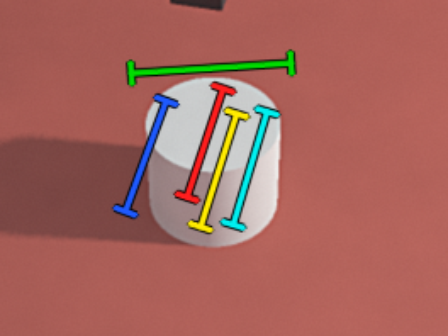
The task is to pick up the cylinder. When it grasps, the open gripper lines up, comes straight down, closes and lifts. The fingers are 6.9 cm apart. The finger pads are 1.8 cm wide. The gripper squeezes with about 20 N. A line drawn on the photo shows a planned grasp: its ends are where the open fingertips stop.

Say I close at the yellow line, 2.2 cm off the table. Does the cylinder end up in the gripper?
Yes.
